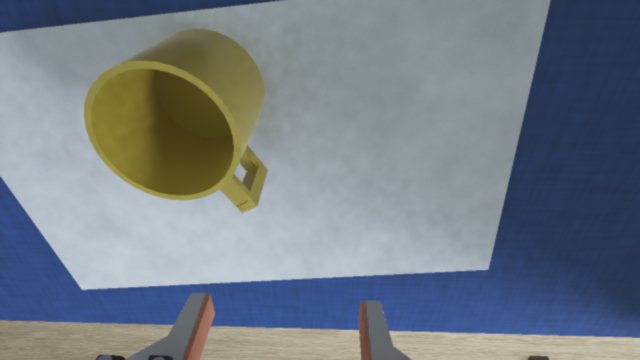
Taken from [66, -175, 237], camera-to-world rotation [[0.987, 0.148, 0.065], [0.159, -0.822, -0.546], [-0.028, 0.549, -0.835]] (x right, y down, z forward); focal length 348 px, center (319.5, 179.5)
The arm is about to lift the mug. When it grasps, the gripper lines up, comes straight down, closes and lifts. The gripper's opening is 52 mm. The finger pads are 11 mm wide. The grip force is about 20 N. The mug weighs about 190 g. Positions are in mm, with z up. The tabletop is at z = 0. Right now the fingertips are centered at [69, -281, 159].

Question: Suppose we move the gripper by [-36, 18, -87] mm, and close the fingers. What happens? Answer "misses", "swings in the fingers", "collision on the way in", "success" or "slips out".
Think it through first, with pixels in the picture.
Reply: Open fingertips: [190, 134] and [288, 138]
Their height above the table: 72 mm
Way in: clear.
The fingers overlap it by 6 mm from their tips.
Width at the pads: 3 mm
Once gripped, the pads press on it head-on.
Weight: about 190 g
Center of mass: [199, 113], 34 mm horizontally from the middle of where it's gripped
The pads can hold that.
Answer: success
